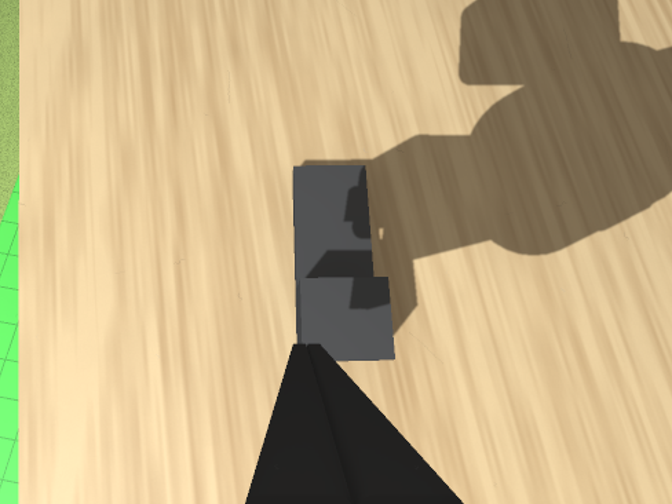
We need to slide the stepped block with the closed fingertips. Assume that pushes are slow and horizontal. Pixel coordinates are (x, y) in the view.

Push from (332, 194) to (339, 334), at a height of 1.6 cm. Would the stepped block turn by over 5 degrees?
No.
